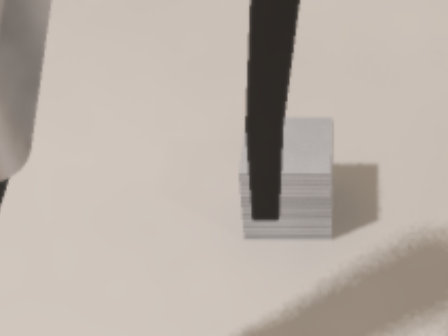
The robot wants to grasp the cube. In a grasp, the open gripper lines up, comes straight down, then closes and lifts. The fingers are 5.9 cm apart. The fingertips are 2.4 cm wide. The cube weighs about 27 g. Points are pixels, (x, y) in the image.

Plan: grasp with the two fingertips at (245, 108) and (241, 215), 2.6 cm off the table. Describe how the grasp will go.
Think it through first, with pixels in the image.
Way in: clear.
The fingers overlap it by 0.5 cm from their tips.
Width at the pads: 3.1 cm
Once gripped, the pads press on it head-on.
Weight: about 27 g
Center of mass: (288, 178), 1.1 cm horizontally from the middle of where it's gripped
The pads can hold that.
Answer: It's held firmly, and lifts cleanly.
